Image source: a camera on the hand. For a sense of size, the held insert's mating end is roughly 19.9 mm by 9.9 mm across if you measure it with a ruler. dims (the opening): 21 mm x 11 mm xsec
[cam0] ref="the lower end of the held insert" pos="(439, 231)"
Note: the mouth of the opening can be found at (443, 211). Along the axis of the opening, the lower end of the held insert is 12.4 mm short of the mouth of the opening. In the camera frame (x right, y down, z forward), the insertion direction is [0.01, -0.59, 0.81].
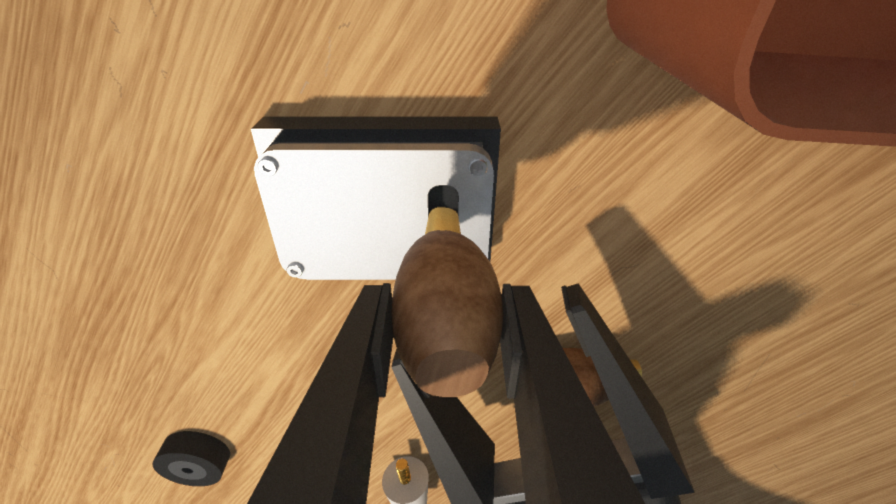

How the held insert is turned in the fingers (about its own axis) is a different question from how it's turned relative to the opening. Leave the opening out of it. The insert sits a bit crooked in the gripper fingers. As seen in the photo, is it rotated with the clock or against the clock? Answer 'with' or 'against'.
with
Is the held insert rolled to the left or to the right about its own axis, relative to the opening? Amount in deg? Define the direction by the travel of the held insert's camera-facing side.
11° right
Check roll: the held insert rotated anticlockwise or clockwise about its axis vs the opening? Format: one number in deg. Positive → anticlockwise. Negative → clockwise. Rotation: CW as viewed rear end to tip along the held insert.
-11
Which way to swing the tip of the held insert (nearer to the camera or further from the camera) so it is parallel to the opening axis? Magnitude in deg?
2° further
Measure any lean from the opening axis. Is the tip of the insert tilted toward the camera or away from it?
toward
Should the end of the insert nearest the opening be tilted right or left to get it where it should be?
right
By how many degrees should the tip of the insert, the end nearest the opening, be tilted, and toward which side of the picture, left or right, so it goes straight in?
4° to the right
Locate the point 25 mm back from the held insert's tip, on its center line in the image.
(444, 281)
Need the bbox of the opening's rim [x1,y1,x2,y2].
[427, 185, 458, 235]
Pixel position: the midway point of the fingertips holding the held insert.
(446, 305)
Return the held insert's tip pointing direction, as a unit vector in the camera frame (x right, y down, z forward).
[-0.05, -0.62, 0.79]
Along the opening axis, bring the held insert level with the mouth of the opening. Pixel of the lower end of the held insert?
(440, 212)
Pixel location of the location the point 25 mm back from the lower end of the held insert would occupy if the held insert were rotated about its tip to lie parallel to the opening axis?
(438, 279)
